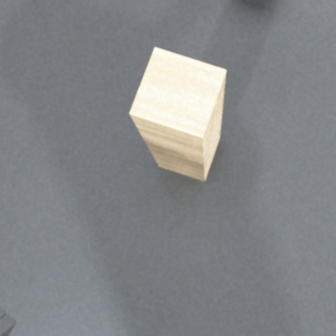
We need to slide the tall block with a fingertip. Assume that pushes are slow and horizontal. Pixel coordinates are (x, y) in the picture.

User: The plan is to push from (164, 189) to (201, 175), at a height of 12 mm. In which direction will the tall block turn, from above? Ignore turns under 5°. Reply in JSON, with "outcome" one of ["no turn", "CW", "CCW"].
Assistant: {"outcome": "CCW"}
